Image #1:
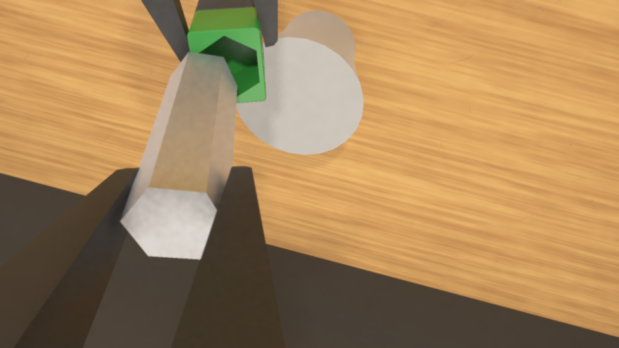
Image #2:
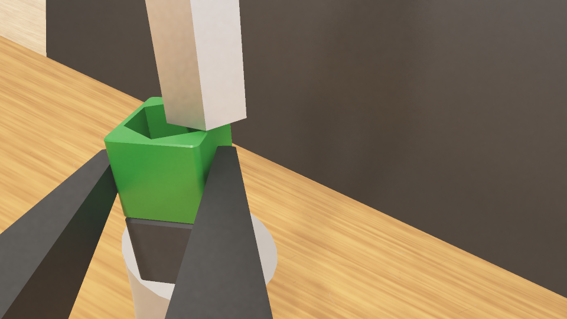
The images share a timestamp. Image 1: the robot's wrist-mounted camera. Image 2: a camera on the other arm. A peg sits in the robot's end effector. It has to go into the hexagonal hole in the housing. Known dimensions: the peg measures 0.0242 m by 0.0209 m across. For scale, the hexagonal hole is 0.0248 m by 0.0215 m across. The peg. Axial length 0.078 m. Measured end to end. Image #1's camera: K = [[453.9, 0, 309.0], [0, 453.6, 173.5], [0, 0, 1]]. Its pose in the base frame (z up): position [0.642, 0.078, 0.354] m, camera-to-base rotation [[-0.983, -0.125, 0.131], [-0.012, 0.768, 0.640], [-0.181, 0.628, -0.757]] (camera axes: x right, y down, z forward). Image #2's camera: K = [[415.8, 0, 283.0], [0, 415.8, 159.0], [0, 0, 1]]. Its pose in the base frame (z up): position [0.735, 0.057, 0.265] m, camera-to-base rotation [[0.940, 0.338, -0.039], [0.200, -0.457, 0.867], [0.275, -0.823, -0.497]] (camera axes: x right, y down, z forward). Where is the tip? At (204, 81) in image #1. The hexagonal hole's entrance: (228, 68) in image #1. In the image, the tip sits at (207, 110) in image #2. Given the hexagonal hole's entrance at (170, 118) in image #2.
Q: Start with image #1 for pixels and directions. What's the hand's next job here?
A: Turn the peg 17 degrees clockwise, as seen from its back end. Move the peg 0.0081 m right and 0.0062 m to the near side. Then push it straight in.
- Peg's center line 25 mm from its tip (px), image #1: (197, 114)
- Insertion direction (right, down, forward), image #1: [-0.11, -0.59, 0.80]
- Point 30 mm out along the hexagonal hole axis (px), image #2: (151, 3)
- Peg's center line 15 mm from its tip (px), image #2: (201, 58)
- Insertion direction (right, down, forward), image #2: [0.01, 0.86, 0.51]
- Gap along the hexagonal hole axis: 0.0011 m
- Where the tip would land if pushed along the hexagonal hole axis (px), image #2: (208, 114)
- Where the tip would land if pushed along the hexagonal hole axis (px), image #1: (204, 80)
